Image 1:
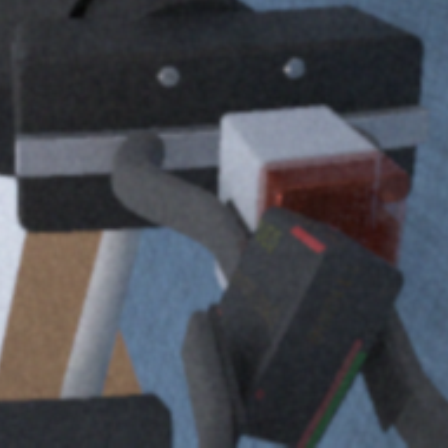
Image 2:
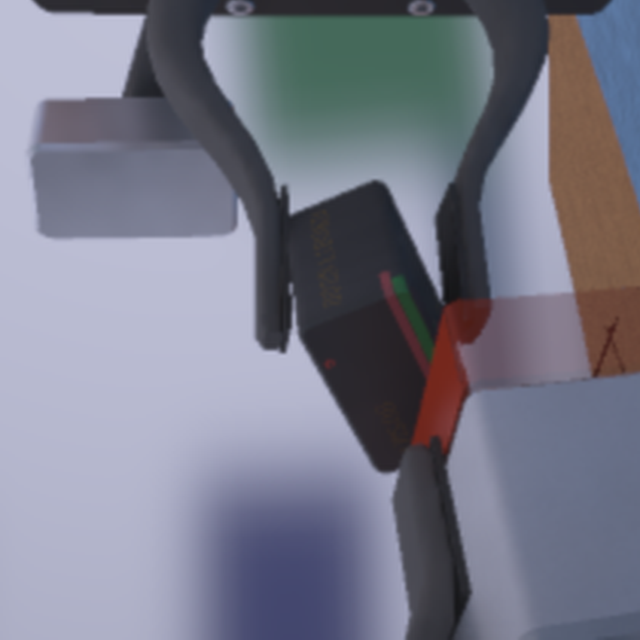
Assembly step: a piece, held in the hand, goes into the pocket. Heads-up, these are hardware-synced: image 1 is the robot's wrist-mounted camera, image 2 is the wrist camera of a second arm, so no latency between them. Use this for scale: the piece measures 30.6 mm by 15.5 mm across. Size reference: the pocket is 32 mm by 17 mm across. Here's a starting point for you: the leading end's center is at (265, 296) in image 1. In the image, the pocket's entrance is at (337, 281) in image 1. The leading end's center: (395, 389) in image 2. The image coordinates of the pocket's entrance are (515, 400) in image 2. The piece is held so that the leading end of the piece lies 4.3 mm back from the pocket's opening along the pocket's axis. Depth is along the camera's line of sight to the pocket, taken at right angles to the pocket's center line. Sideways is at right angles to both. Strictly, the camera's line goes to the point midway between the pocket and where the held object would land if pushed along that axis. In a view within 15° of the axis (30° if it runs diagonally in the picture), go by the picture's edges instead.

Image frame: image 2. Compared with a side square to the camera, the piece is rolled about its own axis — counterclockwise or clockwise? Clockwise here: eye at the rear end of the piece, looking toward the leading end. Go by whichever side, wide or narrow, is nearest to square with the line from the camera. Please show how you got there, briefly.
Across its leading end, its midline runs from (343, 408) to (447, 369)
Square to the camera, that would run from (340, 401) to (450, 376)
So it's rolled about 11° clockwise
Answer: Clockwise

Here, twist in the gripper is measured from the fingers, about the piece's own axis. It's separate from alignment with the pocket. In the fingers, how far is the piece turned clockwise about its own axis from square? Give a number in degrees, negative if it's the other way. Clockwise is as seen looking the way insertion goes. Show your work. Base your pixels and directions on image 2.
Across its leading end, its midline runs from (343, 408) to (447, 369)
Square in the fingers, that would run from (340, 391) to (449, 387)
So it's rolled about 26° clockwise
Answer: 26

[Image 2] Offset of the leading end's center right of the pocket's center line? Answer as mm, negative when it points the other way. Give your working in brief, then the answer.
Leading end at (395, 389), pocket at (515, 400)
Gap along the axis ≈ 4.3 mm
Pushed straight in, it lands at (400, 415)
Its miss has a component of 115.8 px left
Scale that way ≈ 8.08 px/mm
Offset = 115.8 / 8.08 = 14.3 mm
Answer: -14.3

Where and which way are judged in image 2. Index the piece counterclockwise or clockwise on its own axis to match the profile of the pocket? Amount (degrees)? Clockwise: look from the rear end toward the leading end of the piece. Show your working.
Across its leading end, its midline runs from (343, 408) to (447, 369)
Matched to the pocket, that would run from (340, 391) to (449, 387)
So it's rolled about 26° clockwise
Answer: Counterclockwise, 26 degrees

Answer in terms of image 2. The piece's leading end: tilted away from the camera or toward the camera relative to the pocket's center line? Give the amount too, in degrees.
Toward, 10 degrees

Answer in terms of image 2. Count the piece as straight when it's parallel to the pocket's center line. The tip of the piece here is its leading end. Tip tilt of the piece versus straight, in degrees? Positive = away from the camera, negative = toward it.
-10°
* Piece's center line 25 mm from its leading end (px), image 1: (317, 353)
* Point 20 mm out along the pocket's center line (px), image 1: (379, 338)
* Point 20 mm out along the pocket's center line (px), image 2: (483, 289)
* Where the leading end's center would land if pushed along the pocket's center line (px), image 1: (259, 285)

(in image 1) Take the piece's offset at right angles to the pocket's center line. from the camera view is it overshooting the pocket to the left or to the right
to the left

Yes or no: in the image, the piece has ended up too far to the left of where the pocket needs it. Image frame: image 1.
Yes
